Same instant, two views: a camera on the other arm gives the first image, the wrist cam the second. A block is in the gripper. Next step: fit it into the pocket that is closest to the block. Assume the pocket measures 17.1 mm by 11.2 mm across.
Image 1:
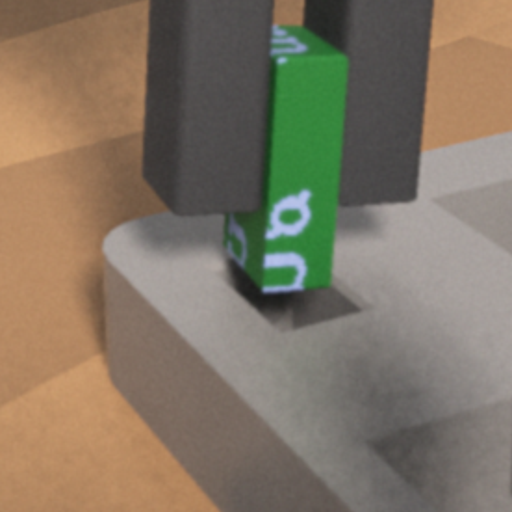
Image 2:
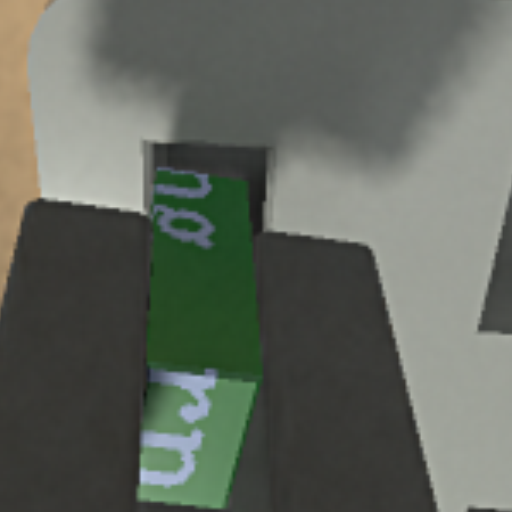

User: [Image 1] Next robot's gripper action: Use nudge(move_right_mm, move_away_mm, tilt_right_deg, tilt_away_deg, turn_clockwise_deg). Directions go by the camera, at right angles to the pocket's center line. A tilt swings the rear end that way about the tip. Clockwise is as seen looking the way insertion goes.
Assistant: nudge(1.6, 0.5, -3, -6, -9)
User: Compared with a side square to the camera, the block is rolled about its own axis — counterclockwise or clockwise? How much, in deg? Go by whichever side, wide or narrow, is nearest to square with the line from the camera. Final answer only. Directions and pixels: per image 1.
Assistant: Counterclockwise, 22 deg
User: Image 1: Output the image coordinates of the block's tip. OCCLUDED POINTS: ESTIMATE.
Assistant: (275, 267)
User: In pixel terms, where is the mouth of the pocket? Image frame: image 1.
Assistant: (288, 285)
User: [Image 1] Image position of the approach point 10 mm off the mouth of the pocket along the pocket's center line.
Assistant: (288, 211)
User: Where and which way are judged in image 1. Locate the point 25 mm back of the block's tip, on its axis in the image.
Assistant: (288, 69)
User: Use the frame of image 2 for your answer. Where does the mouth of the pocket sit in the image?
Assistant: (207, 222)
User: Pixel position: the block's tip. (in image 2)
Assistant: (189, 235)
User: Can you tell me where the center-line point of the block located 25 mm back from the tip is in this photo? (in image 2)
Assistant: (188, 411)
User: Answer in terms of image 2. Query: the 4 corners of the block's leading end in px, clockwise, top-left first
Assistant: (160, 169), (241, 181), (215, 295), (140, 285)
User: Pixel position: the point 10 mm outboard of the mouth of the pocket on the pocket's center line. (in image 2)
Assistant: (198, 286)
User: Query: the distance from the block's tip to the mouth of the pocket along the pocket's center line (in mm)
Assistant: 2.7 mm
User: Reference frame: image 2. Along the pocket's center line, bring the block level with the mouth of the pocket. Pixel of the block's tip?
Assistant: (191, 219)
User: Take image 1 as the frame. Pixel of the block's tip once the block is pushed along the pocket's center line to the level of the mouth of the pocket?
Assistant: (275, 287)
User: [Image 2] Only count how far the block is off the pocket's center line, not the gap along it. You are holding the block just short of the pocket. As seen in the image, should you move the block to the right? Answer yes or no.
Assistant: Yes
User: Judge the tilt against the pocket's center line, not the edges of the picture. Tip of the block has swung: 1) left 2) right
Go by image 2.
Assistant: 1
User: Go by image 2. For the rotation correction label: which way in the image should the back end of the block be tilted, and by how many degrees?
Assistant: Left, 5°
